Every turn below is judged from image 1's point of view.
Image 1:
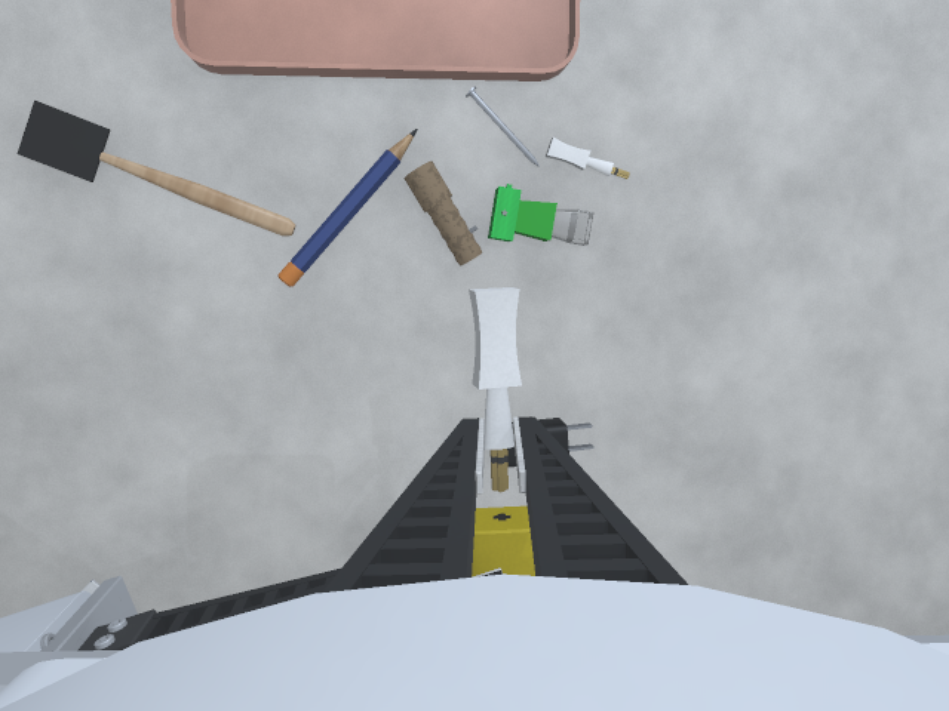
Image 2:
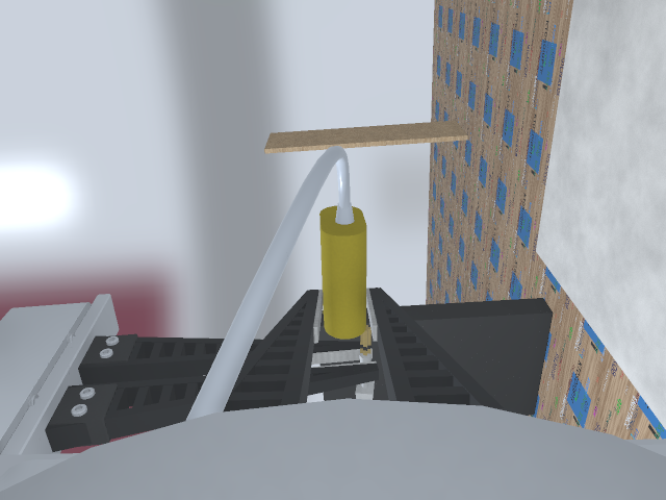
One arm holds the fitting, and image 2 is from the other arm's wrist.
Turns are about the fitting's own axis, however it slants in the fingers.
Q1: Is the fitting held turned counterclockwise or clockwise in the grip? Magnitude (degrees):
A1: counterclockwise, 15 degrees
